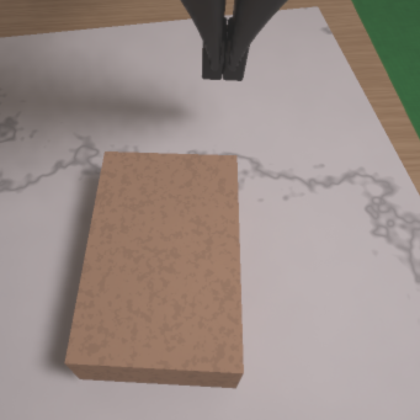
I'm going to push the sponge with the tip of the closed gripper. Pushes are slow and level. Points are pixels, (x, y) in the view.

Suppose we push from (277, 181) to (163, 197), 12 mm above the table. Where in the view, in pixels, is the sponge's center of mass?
(164, 259)

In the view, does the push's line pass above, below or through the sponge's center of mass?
Above it

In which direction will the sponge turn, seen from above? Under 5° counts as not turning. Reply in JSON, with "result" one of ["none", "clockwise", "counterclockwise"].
{"result": "counterclockwise"}
